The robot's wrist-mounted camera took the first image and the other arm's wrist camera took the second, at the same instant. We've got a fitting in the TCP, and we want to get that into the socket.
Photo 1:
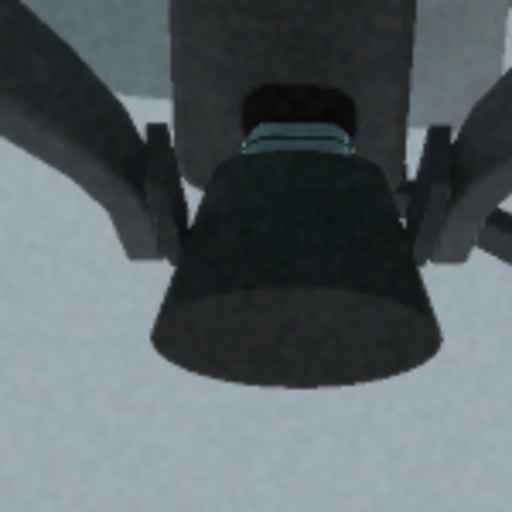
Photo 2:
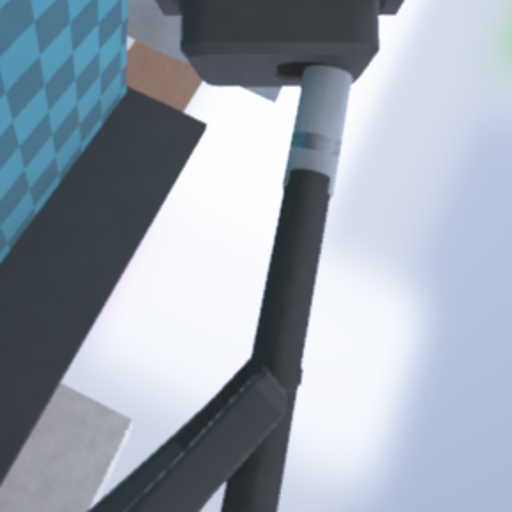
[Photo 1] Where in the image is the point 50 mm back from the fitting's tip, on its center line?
(297, 220)
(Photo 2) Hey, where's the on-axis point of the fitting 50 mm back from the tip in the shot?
(283, 318)
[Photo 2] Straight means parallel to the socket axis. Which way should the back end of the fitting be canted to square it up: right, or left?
It should be canted right.
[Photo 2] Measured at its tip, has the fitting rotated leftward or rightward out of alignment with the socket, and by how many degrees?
Rightward, 11°
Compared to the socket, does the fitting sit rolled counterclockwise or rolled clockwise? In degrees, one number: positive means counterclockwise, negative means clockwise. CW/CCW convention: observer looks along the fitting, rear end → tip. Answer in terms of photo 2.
+1
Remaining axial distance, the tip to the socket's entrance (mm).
1.7 mm
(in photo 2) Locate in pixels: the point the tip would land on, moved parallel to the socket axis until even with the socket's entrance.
(327, 71)
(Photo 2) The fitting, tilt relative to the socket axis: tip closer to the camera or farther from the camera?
farther
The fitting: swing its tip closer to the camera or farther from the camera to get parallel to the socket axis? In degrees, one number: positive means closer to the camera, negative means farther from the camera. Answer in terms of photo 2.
+6
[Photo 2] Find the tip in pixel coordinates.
(327, 78)
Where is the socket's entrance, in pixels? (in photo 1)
(298, 117)
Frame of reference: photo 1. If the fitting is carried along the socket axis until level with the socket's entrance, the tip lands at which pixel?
(298, 149)
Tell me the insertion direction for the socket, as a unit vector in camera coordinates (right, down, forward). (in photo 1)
[0.12, -0.50, 0.85]
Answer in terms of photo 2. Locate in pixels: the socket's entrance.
(301, 71)
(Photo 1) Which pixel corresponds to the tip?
(297, 153)
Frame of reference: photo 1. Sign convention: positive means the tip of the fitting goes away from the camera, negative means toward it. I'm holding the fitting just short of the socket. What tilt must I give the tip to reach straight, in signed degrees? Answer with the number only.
-12
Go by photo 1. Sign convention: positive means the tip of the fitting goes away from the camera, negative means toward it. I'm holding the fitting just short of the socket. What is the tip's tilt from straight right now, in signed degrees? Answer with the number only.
12
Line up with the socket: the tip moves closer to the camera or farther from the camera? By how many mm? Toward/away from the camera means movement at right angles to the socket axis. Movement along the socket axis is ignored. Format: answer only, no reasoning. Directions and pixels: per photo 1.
closer, 5.6 mm
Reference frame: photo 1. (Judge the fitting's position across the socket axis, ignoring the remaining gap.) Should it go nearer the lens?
Yes
